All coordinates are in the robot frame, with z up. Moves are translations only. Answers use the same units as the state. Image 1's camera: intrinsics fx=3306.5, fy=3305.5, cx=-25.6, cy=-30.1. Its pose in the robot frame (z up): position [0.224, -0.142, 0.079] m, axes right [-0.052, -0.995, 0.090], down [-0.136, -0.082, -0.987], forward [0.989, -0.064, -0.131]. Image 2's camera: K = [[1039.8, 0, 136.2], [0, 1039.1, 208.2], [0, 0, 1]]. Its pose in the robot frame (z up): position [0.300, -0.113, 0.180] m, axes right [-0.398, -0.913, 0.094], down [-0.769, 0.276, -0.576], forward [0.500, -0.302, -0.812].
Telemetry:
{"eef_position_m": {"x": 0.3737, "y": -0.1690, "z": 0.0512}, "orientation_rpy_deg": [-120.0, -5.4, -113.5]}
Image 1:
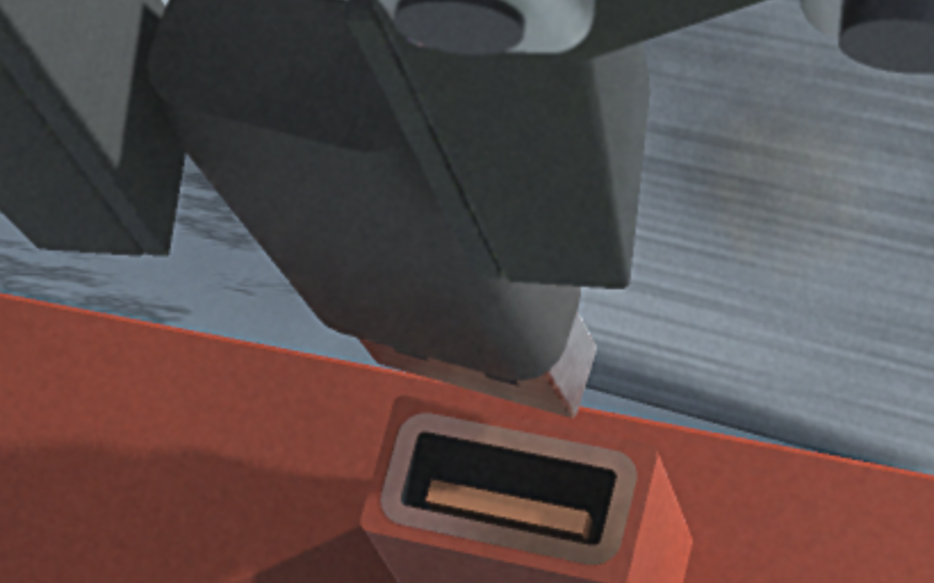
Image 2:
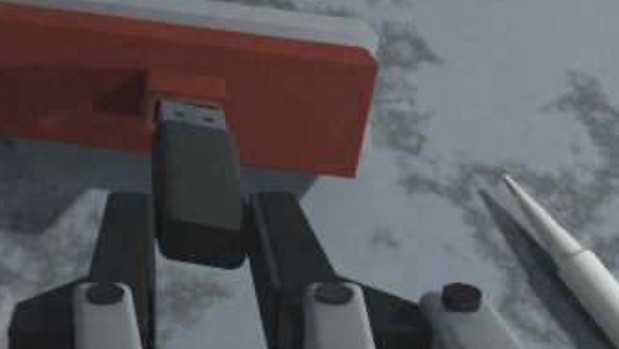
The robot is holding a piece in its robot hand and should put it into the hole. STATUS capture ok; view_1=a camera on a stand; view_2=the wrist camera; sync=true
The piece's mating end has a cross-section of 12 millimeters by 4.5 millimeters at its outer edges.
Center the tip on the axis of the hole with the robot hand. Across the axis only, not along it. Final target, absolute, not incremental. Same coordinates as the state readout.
{"x": 0.3720, "y": -0.1680, "z": 0.0482}
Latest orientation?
[-120.0, -5.4, -113.5]
